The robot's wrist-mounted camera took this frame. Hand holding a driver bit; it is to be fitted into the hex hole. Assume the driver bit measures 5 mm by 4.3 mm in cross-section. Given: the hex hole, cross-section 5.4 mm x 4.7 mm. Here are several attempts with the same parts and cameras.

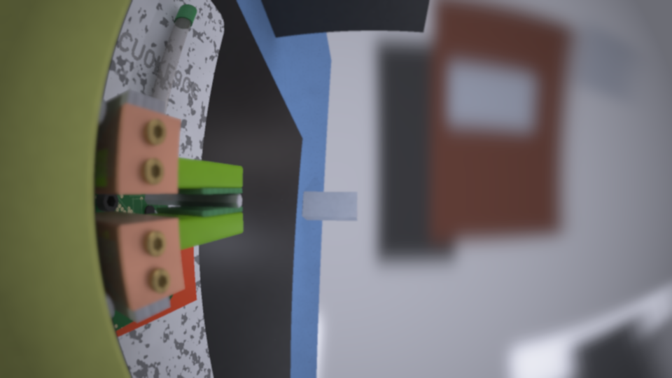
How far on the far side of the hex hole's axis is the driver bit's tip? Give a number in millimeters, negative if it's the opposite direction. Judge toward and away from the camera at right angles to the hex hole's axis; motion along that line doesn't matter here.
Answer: 2.5

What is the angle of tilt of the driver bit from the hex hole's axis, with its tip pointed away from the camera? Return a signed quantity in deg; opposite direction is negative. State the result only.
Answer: -7
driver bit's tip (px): x=147, y=198
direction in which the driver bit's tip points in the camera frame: [-1.00, -0.01, -0.01]

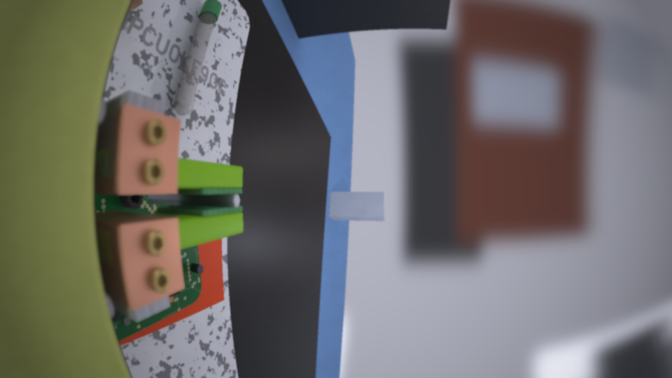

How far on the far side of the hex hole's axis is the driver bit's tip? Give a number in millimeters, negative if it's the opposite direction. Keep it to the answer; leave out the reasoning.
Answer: 1.3

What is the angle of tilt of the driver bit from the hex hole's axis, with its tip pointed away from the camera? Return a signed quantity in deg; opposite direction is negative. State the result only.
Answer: -8
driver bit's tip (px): x=150, y=198
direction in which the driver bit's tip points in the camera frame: [-1.00, 0.00, 0.08]

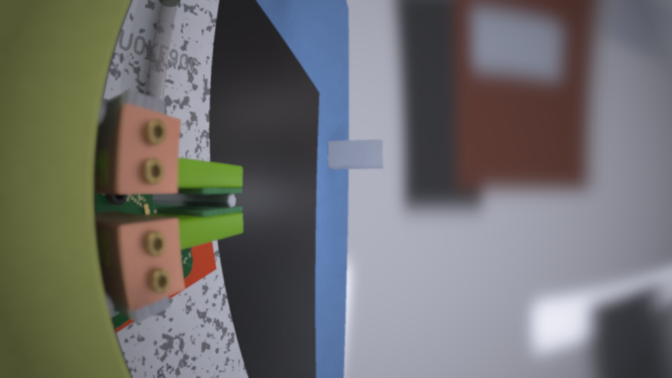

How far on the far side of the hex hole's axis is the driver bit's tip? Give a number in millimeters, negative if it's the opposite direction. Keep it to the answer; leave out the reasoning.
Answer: 4.9

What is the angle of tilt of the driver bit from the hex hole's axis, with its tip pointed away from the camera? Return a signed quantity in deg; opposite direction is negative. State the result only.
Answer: 0
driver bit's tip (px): x=156, y=198
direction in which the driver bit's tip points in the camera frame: [-0.98, 0.00, 0.21]

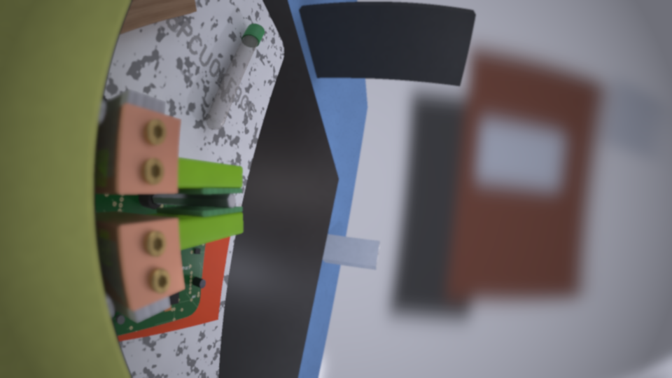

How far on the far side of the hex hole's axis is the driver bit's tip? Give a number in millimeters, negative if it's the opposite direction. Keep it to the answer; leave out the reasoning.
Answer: -0.1
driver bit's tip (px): x=156, y=198
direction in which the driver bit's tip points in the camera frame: [-0.98, 0.00, 0.21]

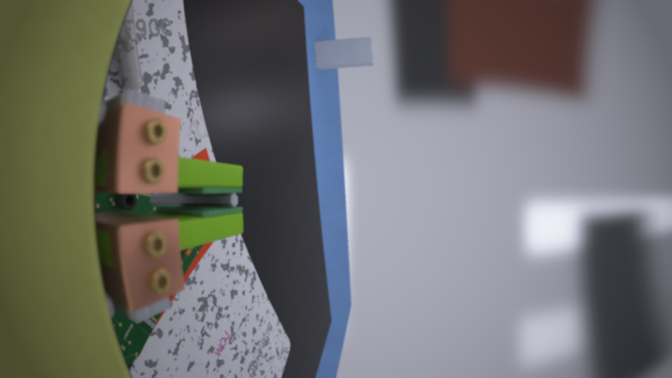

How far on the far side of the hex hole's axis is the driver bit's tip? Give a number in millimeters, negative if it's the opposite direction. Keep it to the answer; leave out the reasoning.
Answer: -1.0

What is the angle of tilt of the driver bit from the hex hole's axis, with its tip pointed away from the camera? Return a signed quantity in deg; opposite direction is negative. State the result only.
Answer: -3
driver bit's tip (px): x=153, y=199
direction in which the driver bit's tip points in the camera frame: [-0.99, 0.02, 0.14]

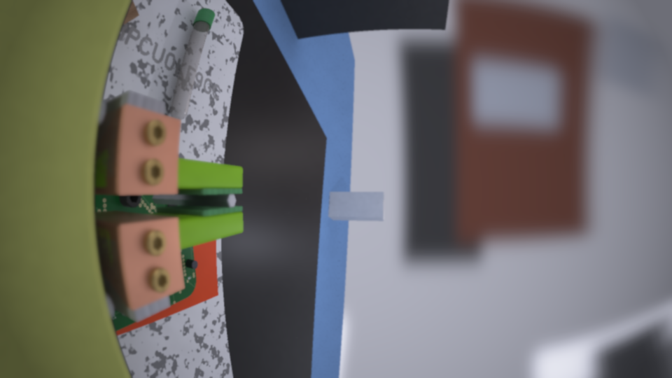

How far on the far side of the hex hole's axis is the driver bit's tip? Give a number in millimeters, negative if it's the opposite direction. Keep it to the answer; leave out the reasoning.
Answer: 0.0

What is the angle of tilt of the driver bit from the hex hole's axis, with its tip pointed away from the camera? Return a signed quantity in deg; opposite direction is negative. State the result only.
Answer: 0
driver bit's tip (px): x=156, y=198
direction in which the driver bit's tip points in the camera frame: [-0.98, 0.00, 0.21]
